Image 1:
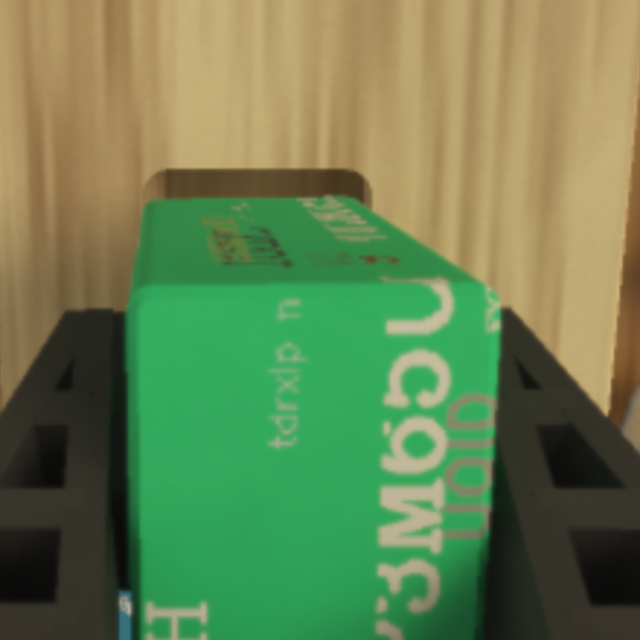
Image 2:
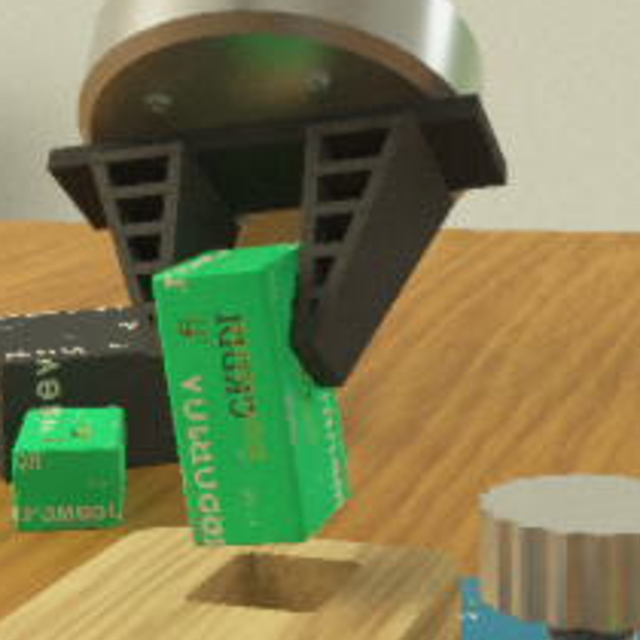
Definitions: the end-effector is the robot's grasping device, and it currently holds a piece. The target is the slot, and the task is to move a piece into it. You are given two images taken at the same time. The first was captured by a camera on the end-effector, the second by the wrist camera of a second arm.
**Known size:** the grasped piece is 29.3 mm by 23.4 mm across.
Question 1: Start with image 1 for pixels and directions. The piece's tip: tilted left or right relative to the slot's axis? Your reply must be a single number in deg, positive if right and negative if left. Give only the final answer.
-6.9

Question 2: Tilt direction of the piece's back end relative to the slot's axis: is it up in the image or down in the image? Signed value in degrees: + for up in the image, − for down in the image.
2.5

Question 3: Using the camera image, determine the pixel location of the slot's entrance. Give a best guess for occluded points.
(254, 305)

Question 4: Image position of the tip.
(249, 330)

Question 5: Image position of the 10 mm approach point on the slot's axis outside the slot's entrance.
(250, 326)

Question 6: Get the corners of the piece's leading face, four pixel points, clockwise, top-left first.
(148, 205), (353, 202), (346, 450), (151, 450)

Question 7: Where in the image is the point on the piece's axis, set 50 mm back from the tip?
(305, 495)

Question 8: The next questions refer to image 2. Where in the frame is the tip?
(274, 522)

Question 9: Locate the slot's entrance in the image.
(275, 580)

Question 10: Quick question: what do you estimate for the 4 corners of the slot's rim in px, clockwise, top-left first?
(179, 600), (240, 551), (365, 562), (314, 614)

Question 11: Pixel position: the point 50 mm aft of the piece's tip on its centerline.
(236, 270)

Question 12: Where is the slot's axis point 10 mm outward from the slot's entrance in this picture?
(274, 531)

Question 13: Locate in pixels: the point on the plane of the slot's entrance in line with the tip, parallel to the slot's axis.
(275, 581)

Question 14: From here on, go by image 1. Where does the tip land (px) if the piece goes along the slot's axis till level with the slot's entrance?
(254, 304)

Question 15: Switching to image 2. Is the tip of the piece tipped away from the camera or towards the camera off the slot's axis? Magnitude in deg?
Towards, 0.2 deg

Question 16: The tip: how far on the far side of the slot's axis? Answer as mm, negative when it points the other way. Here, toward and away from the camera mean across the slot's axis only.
-0.1
